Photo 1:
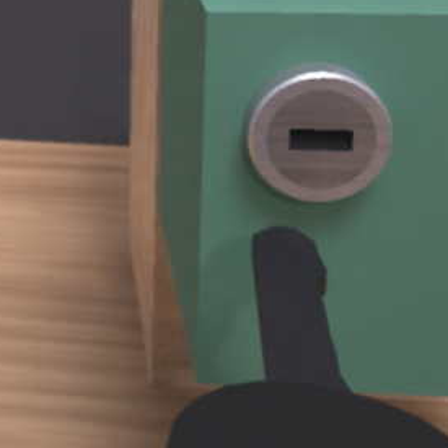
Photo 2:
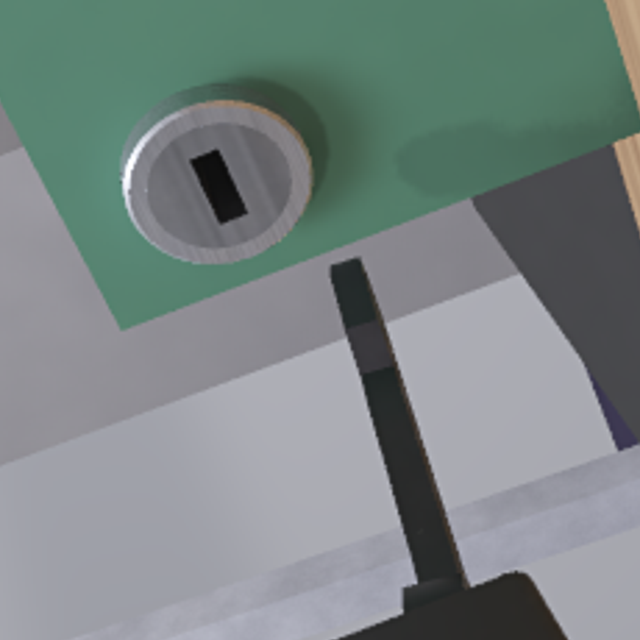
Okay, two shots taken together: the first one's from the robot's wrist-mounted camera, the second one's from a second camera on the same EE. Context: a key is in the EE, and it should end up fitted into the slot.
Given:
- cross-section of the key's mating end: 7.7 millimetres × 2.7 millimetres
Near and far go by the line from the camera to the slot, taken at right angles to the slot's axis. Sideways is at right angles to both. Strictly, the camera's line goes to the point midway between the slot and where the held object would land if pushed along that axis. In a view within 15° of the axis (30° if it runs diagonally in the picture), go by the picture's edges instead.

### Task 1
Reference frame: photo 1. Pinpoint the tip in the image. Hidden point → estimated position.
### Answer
[284, 237]

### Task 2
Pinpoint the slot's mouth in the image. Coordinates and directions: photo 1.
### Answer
[320, 139]

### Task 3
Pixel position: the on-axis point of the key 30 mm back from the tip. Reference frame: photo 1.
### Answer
[312, 394]

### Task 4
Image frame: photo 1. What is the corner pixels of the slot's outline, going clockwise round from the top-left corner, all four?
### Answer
[289, 128], [353, 129], [352, 151], [288, 149]

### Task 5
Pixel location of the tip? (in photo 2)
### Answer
[348, 269]

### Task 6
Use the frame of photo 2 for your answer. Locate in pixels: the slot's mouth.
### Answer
[219, 186]

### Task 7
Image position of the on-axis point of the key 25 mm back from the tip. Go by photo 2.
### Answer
[425, 525]

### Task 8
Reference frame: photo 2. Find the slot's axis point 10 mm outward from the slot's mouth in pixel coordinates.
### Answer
[237, 247]

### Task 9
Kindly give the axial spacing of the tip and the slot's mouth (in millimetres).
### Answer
10 mm

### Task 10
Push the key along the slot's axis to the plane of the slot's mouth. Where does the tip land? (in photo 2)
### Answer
[321, 209]

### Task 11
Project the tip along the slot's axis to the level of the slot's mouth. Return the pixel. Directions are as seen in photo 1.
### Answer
[265, 195]

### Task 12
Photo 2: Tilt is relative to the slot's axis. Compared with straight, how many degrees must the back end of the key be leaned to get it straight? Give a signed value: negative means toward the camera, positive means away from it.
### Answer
-9°

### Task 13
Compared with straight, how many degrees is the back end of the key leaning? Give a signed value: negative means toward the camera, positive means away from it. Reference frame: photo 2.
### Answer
+9°

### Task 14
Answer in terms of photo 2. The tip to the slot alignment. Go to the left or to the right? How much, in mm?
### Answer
left, 8 mm

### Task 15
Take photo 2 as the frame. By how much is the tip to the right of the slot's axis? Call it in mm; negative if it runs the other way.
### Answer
8

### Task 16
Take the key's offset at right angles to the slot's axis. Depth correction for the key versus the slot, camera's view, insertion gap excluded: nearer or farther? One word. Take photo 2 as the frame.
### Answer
nearer

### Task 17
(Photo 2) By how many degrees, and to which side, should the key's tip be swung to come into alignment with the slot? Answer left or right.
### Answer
5 degrees, left

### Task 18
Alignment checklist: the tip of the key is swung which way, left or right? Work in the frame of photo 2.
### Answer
right

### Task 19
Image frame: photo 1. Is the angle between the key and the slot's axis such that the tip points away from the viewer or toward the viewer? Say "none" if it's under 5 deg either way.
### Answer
away

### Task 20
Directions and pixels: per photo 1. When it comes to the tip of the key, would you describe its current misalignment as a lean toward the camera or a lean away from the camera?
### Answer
Away

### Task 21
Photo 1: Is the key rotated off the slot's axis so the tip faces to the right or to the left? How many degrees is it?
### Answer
right, 6 deg

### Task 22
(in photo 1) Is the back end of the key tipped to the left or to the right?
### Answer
left
